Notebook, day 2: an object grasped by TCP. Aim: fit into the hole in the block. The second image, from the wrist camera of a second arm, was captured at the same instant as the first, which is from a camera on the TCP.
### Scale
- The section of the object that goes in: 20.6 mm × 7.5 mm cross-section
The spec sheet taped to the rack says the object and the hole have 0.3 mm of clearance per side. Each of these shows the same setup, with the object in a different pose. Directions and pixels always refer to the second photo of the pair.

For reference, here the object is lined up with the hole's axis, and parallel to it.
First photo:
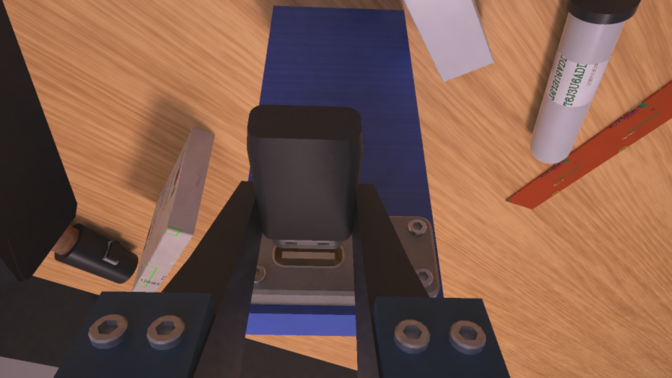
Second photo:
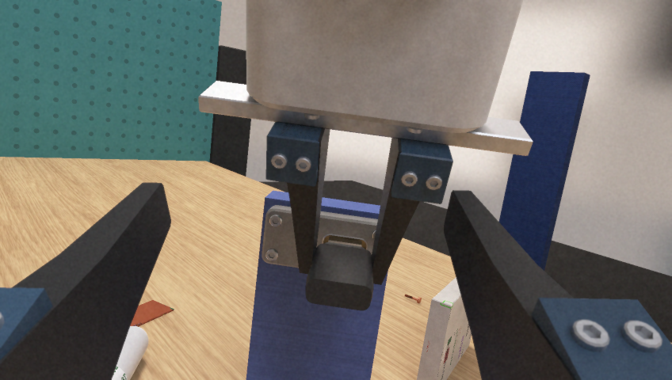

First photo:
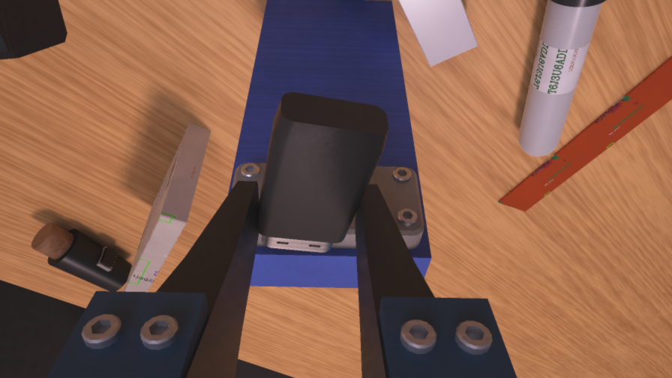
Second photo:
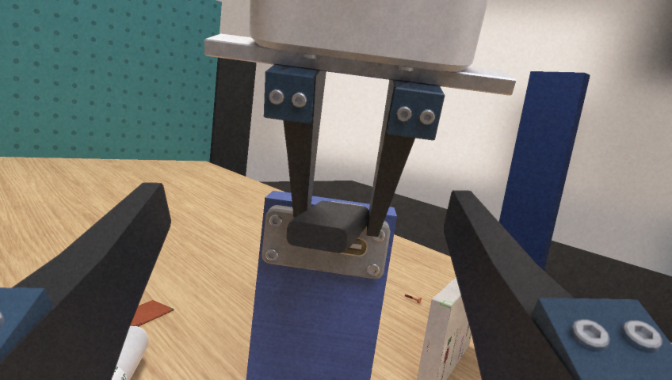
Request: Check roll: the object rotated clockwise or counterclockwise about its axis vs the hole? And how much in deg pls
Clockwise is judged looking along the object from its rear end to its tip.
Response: counterclockwise, 3°
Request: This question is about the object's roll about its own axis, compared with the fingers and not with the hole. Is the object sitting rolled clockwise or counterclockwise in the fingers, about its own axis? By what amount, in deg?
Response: counterclockwise, 3°
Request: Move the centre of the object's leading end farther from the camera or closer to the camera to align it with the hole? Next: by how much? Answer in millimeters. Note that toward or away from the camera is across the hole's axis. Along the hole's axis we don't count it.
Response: farther, 17.5 mm
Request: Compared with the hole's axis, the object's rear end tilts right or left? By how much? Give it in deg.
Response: left, 11°

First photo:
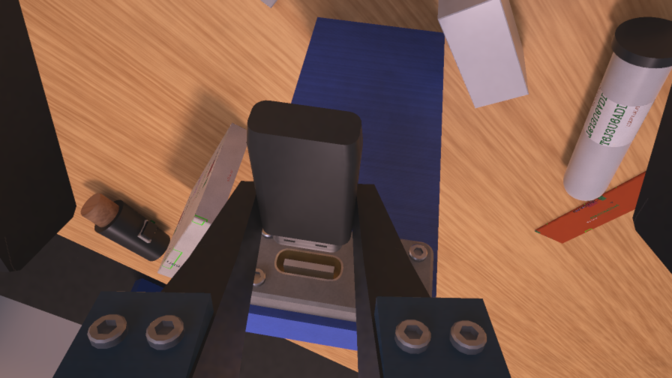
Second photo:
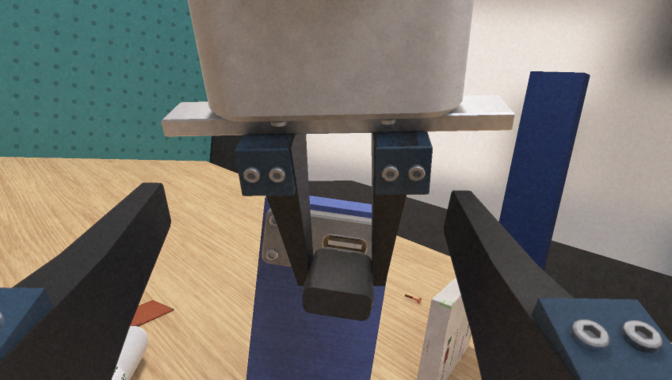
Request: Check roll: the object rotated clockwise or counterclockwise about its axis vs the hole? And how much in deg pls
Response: 0°
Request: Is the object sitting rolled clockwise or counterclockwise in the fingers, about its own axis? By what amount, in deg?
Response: clockwise, 9°
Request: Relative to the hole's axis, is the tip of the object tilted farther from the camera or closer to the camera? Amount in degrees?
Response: 0°
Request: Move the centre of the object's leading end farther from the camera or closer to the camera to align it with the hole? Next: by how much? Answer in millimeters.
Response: 0.0 mm
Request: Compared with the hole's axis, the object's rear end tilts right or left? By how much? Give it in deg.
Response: 0°

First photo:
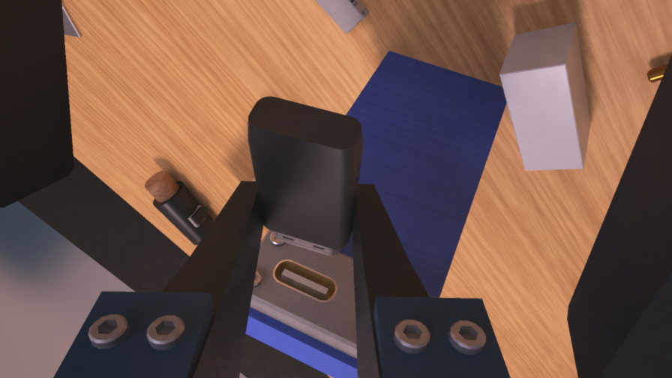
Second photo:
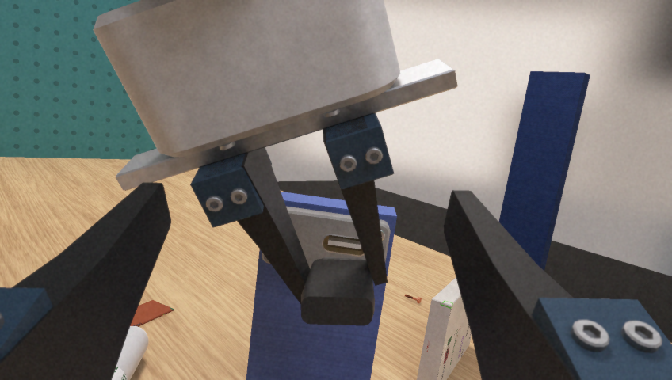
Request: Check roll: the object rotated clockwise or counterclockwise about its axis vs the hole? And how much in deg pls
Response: counterclockwise, 7°
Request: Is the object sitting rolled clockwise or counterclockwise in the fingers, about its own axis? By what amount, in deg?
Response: clockwise, 18°
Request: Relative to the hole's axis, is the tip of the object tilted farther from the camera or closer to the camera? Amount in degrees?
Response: farther, 3°
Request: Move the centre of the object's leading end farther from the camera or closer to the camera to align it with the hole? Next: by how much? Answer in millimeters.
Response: closer, 1.9 mm
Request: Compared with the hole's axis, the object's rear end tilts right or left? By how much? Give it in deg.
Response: 0°

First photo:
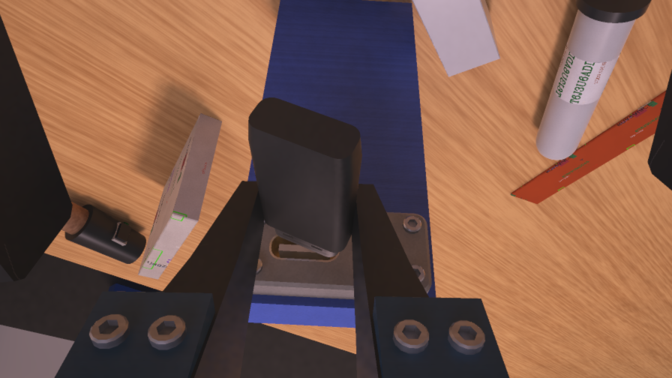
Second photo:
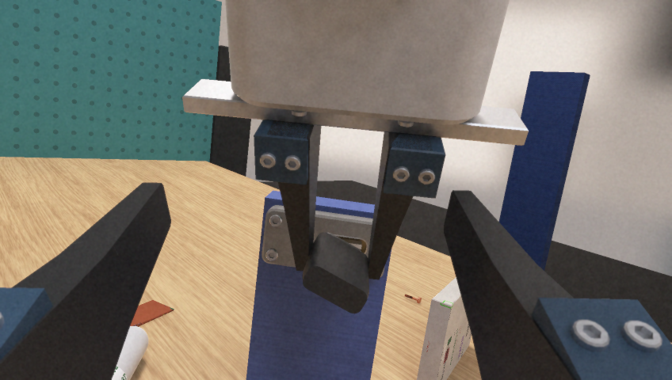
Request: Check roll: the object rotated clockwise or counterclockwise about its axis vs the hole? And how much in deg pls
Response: clockwise, 22°
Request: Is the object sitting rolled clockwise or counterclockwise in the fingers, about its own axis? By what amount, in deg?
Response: clockwise, 24°
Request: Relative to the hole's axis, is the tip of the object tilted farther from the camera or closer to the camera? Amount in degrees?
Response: 0°
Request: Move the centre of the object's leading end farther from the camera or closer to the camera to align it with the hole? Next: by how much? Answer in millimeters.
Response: farther, 2.5 mm
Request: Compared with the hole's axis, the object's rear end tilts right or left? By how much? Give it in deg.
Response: 0°
